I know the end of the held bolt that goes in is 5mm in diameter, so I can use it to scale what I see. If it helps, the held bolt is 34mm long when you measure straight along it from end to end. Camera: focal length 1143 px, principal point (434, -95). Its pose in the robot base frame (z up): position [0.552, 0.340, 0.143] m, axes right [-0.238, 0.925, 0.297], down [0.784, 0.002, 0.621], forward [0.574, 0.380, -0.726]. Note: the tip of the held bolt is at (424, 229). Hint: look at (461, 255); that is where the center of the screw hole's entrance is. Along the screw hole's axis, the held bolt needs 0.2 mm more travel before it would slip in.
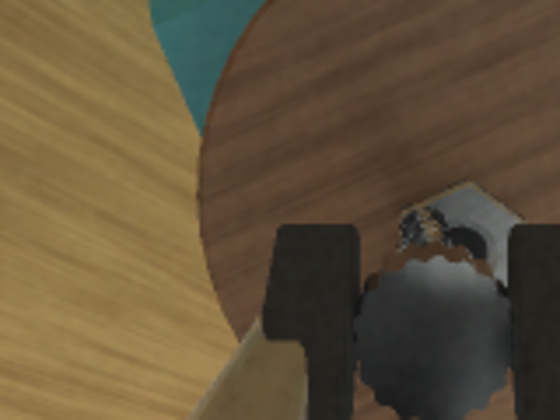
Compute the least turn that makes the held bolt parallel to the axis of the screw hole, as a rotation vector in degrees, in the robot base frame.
[1, 0, 1]
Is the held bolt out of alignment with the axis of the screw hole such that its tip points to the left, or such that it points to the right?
left
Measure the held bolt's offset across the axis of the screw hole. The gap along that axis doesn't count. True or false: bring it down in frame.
True
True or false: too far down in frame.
False
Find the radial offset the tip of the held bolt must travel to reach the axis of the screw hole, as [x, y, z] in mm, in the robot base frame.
[1.1, 3.5, 2.9]
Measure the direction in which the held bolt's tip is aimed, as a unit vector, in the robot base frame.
[0.62, 0.35, -0.70]
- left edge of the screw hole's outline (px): (435, 255)
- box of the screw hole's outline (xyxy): [435, 228, 488, 282]
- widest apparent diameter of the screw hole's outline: 54 px
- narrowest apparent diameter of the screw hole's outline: 53 px
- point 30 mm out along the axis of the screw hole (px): (471, 358)
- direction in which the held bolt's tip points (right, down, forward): [-0.03, 0.05, 1.00]
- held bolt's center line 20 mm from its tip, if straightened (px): (422, 285)
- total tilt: 1.7°
